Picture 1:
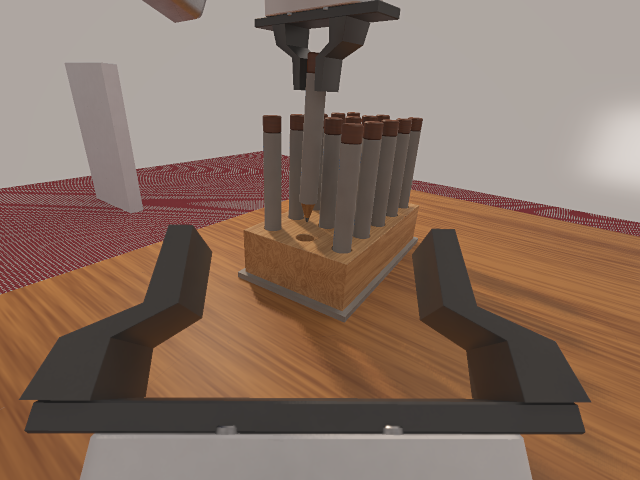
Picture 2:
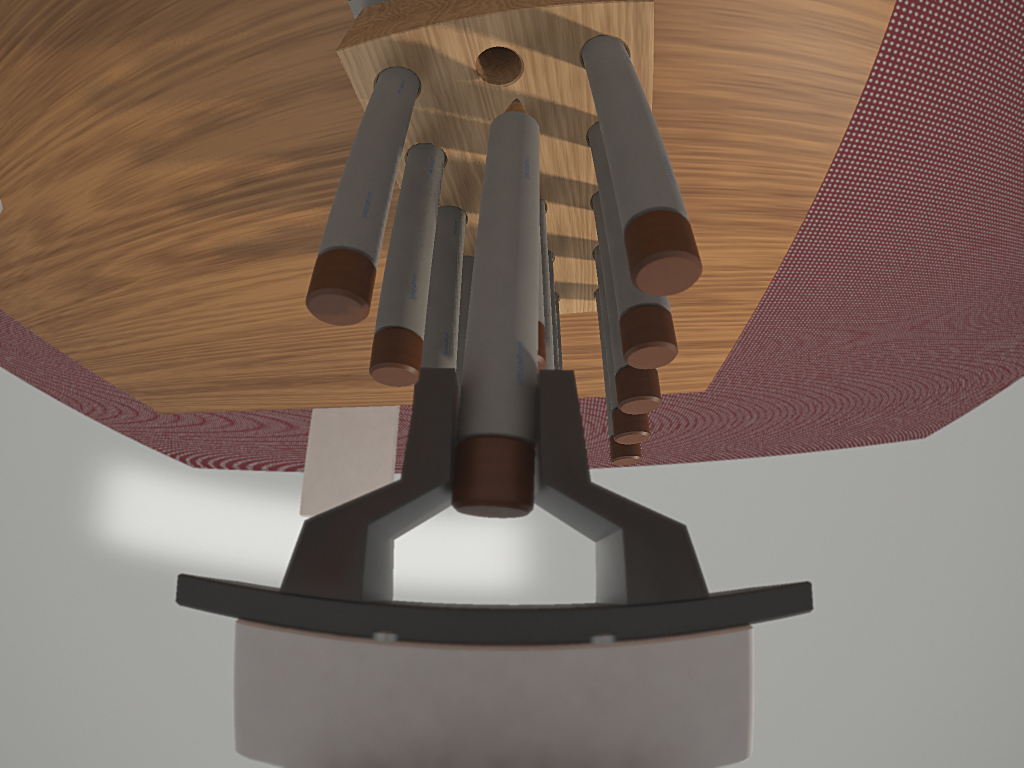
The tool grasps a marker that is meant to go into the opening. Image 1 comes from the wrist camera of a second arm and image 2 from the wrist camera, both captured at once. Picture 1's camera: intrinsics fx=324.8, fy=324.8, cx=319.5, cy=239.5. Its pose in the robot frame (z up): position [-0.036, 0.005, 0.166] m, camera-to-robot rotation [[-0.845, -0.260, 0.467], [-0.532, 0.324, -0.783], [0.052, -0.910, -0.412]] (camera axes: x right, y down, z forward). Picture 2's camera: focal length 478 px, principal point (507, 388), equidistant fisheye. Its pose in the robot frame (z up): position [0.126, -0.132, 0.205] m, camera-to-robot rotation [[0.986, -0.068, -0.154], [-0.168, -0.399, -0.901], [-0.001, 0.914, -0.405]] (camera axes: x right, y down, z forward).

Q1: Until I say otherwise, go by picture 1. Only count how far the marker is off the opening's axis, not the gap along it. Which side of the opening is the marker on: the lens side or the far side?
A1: the far side
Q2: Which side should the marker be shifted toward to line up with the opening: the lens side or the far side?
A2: the lens side
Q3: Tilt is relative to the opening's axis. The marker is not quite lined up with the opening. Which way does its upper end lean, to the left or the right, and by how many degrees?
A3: To the right, 2°
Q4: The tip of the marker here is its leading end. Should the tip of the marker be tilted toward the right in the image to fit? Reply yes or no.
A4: yes
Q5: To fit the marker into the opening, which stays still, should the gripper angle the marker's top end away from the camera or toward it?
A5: Angle the top end 2 degrees away from the camera.
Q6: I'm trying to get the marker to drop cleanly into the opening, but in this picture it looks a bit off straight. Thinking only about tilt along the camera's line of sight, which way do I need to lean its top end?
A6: Away from the camera
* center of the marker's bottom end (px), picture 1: (306, 221)
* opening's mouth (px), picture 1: (305, 237)
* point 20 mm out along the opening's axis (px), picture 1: (306, 216)
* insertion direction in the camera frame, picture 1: [-0.05, 0.91, 0.41]
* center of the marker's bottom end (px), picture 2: (516, 100)
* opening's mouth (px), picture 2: (498, 67)
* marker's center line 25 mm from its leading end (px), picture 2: (514, 141)
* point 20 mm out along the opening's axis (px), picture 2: (497, 95)
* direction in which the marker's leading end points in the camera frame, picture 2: [0.05, -0.91, 0.41]
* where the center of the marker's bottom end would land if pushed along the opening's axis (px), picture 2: (516, 85)
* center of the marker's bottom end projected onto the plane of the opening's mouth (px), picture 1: (306, 233)
